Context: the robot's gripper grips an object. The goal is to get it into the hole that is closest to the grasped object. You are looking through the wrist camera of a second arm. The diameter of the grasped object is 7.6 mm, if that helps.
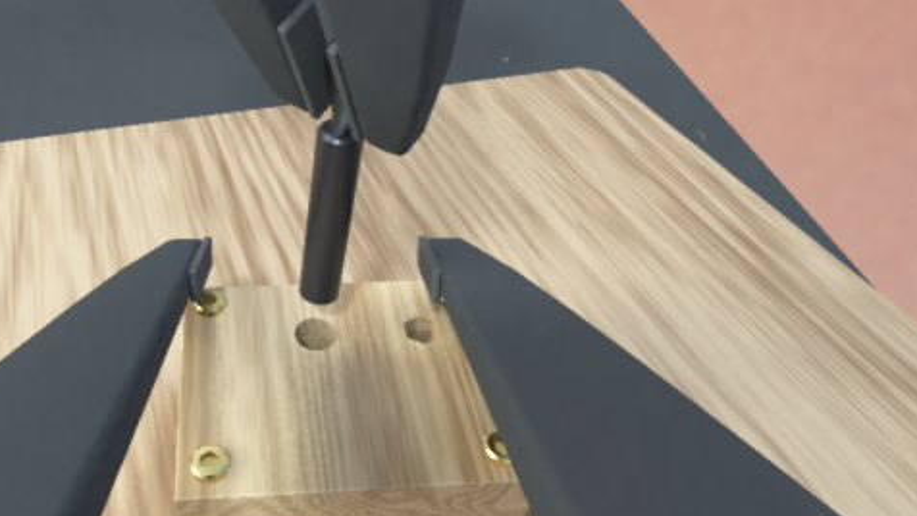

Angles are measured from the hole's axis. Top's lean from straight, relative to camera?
2.6° away from the camera.

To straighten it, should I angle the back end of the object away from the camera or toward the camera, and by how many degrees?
Toward the camera, 2.6 degrees

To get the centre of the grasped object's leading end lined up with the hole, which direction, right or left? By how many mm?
0.2 mm right

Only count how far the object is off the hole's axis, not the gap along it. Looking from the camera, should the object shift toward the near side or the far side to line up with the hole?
Near side

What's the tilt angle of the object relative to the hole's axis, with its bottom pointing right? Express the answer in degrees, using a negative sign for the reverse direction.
-1.9

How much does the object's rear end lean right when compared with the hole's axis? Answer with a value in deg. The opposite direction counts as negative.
+1.9

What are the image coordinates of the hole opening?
(315, 333)

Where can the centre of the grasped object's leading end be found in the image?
(318, 293)

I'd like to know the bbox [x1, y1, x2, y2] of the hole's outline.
[294, 318, 336, 350]

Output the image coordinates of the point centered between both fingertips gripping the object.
(347, 116)

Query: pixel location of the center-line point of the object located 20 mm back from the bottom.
(330, 208)

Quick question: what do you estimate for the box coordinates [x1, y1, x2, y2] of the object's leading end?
[302, 282, 334, 305]

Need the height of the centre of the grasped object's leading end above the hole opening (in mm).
10.5

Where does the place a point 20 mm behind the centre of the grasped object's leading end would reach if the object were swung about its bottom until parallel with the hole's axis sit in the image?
(326, 211)

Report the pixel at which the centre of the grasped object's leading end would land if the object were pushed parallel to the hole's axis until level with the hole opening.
(315, 330)
